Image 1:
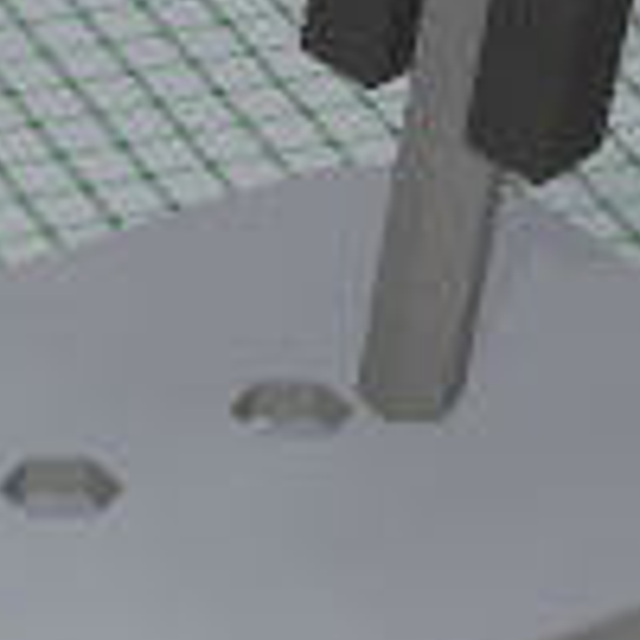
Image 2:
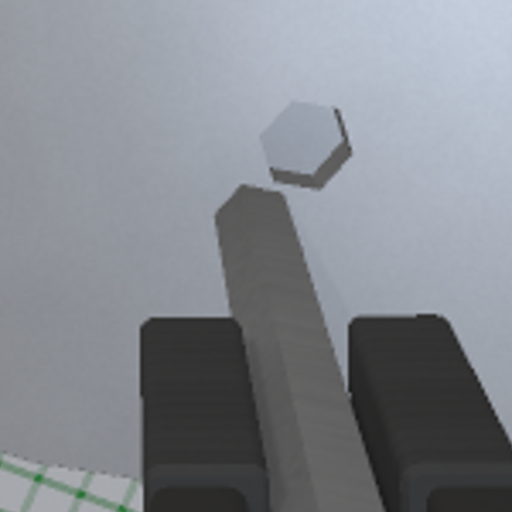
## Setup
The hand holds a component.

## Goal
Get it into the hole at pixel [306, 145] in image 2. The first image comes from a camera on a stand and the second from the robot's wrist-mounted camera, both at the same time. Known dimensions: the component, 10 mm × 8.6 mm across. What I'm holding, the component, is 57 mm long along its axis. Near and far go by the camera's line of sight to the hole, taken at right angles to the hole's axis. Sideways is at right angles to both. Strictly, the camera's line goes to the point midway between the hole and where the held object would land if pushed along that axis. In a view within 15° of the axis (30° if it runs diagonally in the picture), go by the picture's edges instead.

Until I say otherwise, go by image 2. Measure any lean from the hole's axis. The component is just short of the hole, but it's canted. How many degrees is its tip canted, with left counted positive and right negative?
-4°
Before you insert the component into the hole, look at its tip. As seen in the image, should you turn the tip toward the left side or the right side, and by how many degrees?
The left side, 4 degrees
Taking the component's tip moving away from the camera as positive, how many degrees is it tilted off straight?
5°
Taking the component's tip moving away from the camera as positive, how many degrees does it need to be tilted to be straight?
-5°
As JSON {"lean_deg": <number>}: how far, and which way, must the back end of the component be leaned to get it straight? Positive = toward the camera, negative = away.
{"lean_deg": -5}
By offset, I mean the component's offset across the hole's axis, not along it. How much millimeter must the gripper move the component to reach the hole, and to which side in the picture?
9.6 mm to the right
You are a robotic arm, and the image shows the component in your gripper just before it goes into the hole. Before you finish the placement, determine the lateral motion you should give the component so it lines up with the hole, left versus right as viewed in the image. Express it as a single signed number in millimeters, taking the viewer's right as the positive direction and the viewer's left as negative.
+9.6 mm
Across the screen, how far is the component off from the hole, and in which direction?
9.6 mm to the left
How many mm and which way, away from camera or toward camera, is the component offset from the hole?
5.2 mm away from the camera.
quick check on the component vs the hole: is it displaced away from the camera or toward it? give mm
away from the camera, 5.2 mm
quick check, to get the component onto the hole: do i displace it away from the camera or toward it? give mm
toward the camera, 5.2 mm
